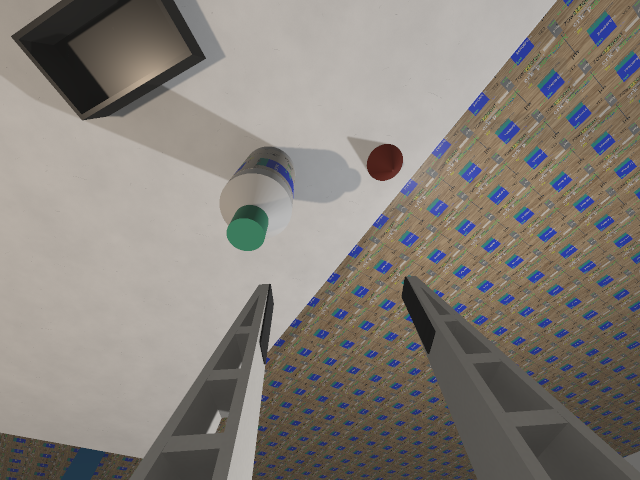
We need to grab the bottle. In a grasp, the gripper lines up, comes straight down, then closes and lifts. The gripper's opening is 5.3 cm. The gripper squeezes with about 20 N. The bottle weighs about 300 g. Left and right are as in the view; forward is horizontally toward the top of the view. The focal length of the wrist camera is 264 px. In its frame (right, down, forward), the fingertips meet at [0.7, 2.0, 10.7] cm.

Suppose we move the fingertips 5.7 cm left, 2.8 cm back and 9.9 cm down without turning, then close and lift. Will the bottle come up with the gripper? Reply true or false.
true

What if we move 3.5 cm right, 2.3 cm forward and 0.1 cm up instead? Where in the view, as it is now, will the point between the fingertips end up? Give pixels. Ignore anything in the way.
[438, 240]

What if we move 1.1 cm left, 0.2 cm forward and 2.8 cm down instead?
[310, 249]

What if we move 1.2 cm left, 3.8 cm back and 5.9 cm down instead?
[307, 276]

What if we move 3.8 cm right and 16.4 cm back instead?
[382, 462]

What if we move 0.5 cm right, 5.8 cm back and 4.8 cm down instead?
[334, 308]

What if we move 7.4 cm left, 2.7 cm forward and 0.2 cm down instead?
[126, 236]

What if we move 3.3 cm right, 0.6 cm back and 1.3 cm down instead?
[404, 278]

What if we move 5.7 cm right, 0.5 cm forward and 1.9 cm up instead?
[509, 311]
